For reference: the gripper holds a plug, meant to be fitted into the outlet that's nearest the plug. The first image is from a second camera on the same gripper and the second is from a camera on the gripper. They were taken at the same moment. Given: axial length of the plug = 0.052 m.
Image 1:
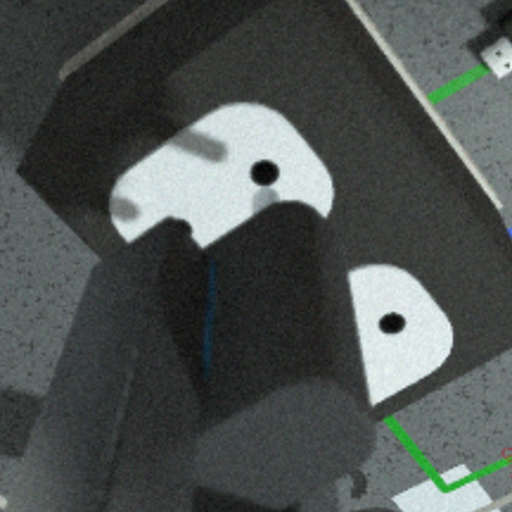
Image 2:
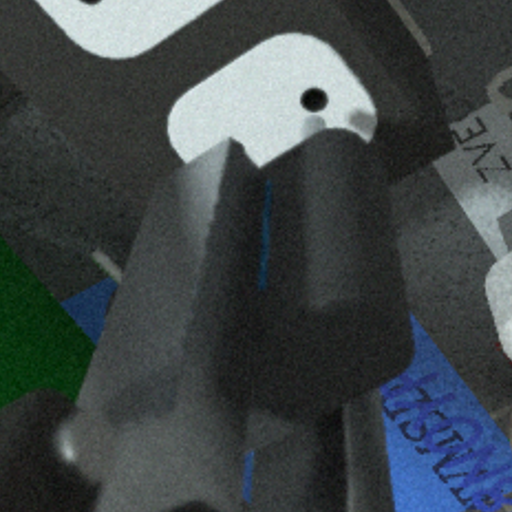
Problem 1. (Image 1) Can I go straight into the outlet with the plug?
Yes. It's lined up and straight, so push it straight in.
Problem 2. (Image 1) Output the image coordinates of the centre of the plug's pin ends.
(219, 228)
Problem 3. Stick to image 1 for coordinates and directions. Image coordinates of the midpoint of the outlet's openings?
(220, 202)
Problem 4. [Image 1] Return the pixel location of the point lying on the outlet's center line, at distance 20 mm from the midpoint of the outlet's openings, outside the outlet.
(216, 270)
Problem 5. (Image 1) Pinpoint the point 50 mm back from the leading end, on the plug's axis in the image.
(203, 477)
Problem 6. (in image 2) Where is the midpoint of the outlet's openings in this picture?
(272, 126)
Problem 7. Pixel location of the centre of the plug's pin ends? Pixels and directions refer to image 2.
(269, 151)
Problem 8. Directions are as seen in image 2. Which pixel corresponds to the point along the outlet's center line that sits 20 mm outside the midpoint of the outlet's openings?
(267, 189)
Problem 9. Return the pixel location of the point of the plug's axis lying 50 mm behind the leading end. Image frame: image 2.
(252, 383)
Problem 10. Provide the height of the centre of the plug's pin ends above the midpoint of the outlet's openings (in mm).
8.4 mm
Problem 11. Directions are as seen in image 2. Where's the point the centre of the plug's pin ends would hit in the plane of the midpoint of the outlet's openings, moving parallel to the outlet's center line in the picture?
(271, 126)
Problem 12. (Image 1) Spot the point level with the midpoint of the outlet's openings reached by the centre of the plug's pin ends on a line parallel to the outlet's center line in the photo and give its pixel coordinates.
(221, 201)
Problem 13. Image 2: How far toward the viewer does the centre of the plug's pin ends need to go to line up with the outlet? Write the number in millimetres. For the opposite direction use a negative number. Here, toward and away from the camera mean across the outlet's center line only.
0.2
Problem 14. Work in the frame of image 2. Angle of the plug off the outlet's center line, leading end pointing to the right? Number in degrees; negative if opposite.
0
